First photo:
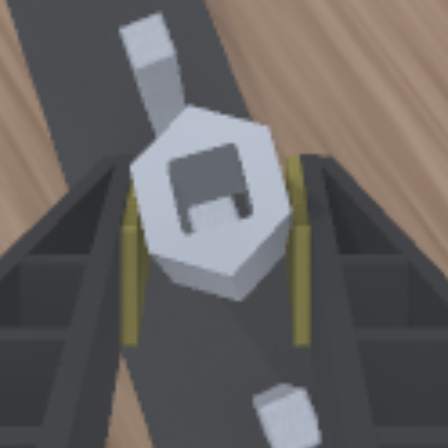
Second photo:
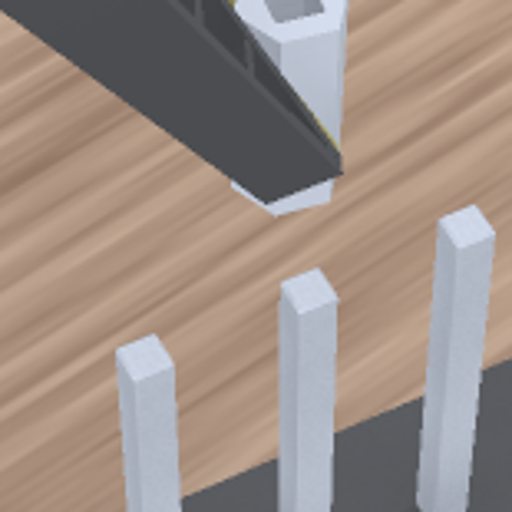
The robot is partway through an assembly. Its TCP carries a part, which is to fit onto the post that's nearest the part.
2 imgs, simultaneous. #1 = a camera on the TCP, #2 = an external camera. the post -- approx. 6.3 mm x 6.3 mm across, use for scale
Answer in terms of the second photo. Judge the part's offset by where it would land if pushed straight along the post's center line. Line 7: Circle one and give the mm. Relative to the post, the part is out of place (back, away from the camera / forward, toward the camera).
Forward, toward the camera, 2 mm
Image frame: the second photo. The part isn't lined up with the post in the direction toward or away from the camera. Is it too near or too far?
Too near
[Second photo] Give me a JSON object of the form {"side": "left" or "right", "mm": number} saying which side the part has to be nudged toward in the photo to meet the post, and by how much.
{"side": "right", "mm": 3}
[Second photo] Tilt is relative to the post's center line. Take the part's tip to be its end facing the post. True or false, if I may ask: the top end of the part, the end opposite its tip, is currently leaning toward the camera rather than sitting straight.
False
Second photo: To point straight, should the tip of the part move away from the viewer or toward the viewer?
away
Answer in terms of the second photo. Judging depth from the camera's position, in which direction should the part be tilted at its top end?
Toward the camera's position
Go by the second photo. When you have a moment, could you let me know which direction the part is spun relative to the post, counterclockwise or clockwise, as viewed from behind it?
Clockwise
